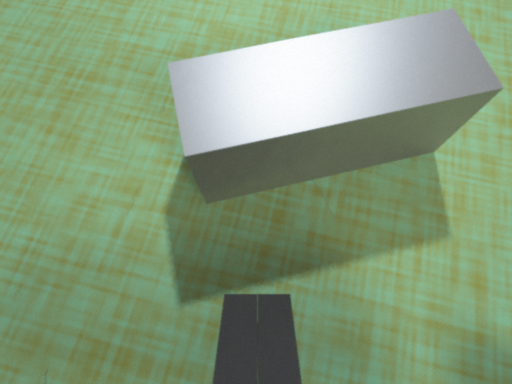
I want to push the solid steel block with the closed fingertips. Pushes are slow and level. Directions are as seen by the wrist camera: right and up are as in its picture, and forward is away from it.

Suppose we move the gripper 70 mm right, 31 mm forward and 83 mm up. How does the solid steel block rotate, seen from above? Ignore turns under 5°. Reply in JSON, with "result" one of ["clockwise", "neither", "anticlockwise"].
{"result": "anticlockwise"}

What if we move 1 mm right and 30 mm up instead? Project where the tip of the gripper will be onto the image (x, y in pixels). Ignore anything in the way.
[259, 227]
